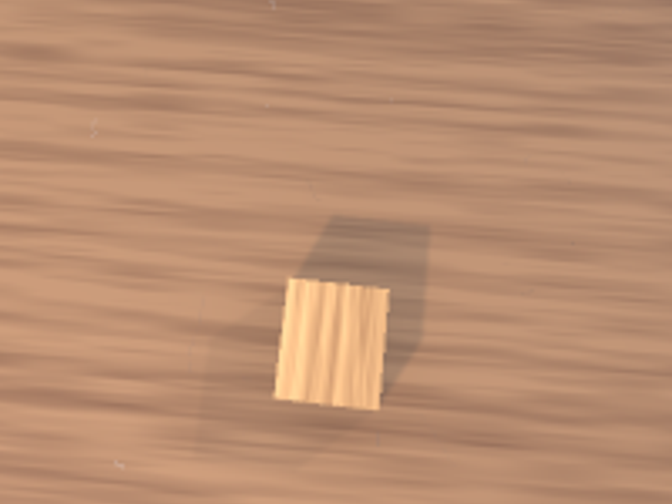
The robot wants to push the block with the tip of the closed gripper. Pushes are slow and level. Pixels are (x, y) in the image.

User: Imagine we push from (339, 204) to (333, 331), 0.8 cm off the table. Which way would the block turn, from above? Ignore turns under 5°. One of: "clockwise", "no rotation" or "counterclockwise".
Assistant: no rotation
